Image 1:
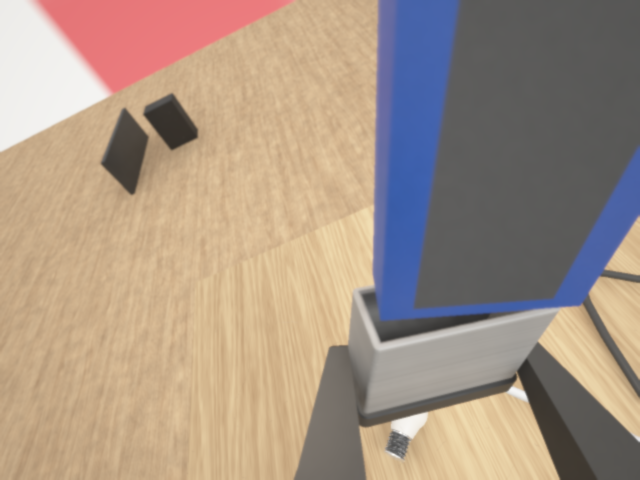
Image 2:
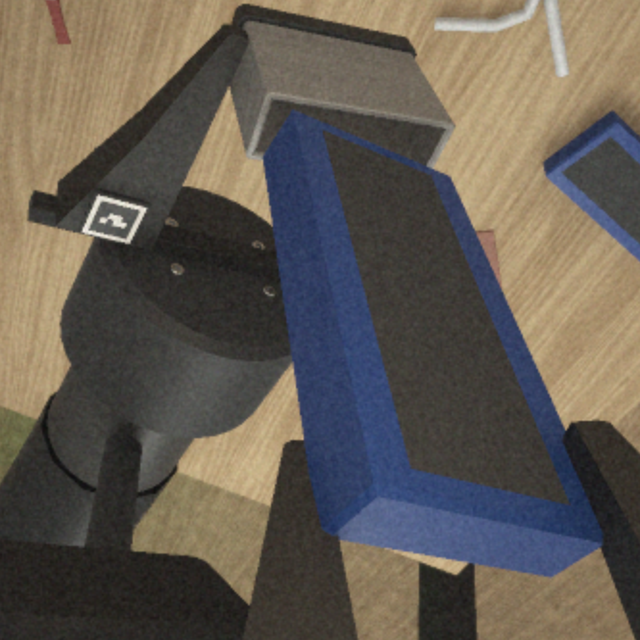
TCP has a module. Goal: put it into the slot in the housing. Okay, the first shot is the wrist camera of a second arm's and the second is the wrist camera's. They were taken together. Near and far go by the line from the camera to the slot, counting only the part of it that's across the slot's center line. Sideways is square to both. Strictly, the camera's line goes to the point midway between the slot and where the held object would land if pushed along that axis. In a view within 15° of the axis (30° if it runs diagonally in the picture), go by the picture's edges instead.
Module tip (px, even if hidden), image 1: (468, 291)
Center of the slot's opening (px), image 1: (454, 298)
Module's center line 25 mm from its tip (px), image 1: (490, 218)
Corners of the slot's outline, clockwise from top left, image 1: (361, 292), (516, 262), (551, 304), (380, 341)
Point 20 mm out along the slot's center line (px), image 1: (475, 245)
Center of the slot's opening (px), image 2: (352, 141)
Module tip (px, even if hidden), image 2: (357, 164)
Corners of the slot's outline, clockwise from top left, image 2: (273, 101), (447, 130), (421, 177), (255, 153)
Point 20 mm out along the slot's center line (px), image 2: (373, 190)
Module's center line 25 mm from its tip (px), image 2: (377, 227)
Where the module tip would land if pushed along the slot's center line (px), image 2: (352, 150)
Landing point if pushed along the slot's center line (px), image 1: (463, 305)

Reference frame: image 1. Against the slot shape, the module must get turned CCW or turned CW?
CCW

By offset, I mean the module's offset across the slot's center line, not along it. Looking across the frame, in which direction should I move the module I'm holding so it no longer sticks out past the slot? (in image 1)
To the left.

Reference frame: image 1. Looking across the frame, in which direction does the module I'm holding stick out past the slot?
To the right.

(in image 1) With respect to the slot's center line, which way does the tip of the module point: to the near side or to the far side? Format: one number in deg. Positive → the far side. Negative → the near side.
3

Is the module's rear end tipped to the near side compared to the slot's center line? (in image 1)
Yes

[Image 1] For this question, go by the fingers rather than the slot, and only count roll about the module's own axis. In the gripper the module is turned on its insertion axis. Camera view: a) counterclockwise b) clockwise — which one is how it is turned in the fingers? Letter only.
b

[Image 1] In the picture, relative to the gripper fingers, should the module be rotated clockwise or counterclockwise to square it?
It should be rotated counterclockwise.

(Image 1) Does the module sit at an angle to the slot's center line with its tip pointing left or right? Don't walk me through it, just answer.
Right

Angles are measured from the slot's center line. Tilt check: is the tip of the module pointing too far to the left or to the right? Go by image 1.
right
